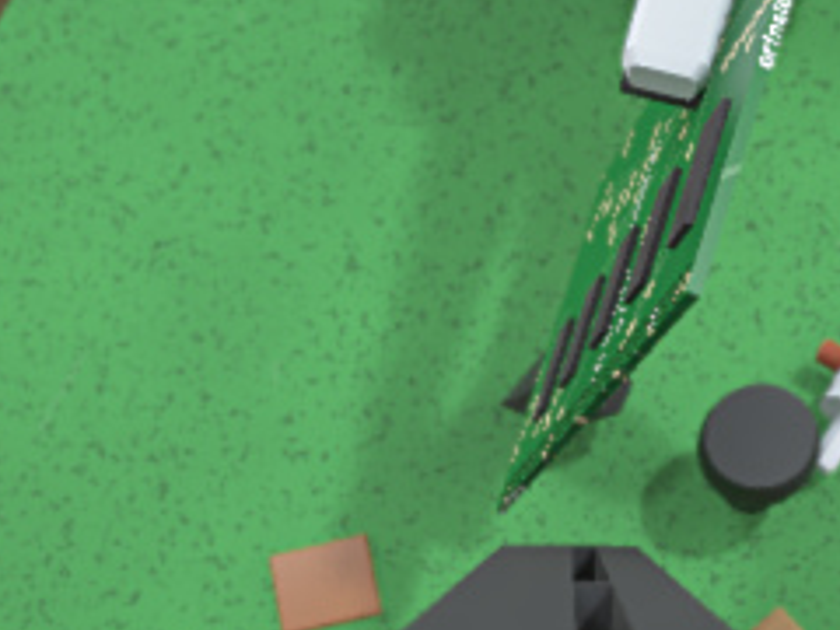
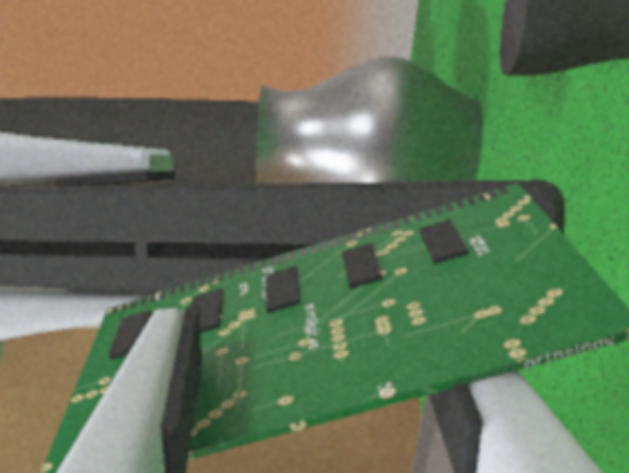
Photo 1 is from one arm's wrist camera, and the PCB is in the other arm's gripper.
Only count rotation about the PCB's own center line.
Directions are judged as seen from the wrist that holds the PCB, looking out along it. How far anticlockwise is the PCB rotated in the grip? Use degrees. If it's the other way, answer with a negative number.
17

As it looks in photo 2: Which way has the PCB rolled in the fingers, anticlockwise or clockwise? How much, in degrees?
17 deg anticlockwise

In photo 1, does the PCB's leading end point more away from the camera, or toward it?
Toward
